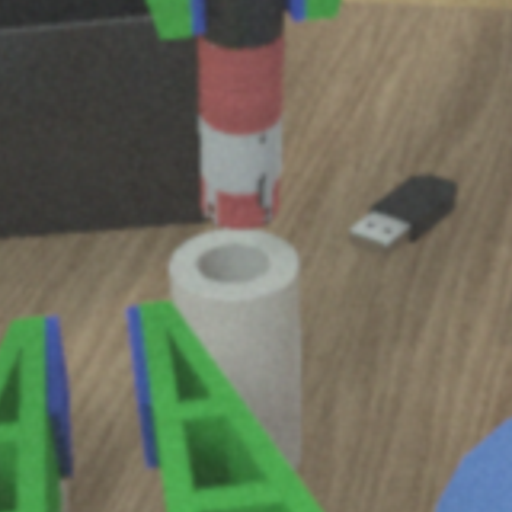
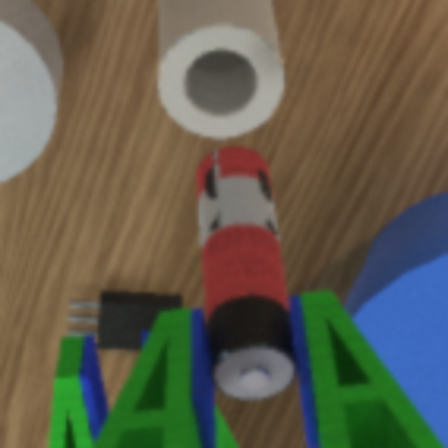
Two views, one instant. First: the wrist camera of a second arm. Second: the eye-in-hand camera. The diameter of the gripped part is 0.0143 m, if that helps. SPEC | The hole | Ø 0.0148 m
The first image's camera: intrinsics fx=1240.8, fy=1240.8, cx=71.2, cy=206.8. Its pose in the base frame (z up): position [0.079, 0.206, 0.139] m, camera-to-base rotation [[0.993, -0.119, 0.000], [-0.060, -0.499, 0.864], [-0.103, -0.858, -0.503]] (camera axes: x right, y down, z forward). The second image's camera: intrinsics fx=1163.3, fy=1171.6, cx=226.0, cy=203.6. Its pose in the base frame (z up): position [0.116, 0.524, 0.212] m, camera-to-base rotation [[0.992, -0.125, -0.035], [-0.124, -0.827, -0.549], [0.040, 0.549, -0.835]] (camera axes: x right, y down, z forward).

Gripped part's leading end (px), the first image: (240, 207)
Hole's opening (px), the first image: (233, 261)
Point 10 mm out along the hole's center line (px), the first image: (232, 219)
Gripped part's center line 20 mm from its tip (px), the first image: (241, 120)
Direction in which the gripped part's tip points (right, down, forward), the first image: [0.08, 0.77, 0.63]
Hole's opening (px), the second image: (221, 83)
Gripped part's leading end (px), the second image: (232, 173)
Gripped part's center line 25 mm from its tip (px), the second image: (242, 264)
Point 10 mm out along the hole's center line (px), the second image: (223, 107)
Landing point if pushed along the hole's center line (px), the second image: (228, 126)
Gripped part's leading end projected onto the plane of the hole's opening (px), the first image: (244, 289)
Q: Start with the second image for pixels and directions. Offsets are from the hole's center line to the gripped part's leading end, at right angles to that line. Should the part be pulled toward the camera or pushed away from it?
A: pulled
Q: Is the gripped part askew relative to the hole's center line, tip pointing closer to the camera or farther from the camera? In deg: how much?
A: 9° closer
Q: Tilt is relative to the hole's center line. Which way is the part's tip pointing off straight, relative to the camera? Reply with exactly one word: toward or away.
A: toward
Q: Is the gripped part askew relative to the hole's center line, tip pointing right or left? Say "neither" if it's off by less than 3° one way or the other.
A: neither
